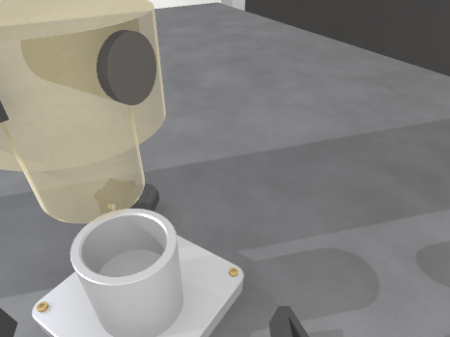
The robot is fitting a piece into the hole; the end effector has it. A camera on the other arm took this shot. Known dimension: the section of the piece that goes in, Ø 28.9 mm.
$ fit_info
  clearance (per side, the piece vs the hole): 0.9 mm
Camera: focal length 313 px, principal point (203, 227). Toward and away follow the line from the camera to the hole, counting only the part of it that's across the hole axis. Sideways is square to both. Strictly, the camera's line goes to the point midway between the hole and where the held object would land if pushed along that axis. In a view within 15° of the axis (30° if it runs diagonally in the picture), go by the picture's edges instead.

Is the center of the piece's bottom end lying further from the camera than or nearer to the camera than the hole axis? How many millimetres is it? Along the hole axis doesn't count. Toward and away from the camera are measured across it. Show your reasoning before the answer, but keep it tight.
Leading end at (94, 191), hole at (124, 241)
Gap along the axis ≈ 28.6 mm
Pushed straight in, it lands at (115, 257)
Its miss has a component of 12.5 px nearer to the camera
Scale that way ≈ 1.99 px/mm
Offset = 12.5 / 1.99 = 6.3 mm
Answer: 6.3 mm nearer

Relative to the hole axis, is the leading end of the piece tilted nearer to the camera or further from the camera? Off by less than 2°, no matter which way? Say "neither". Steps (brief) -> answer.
If it were straight, the piece would be seen about 56° from end-on
It's seen about 56° from end-on
Its upper end leans 56 - 56 = 0°
Answer: neither
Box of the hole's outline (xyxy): [80, 213, 166, 275]
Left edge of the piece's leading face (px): (44, 203)
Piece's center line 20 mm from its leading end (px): (72, 124)
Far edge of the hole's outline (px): (116, 215)
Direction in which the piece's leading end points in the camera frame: [0.03, 0.72, 0.69]
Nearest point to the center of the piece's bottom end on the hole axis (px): (106, 176)
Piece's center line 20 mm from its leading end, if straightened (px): (73, 124)
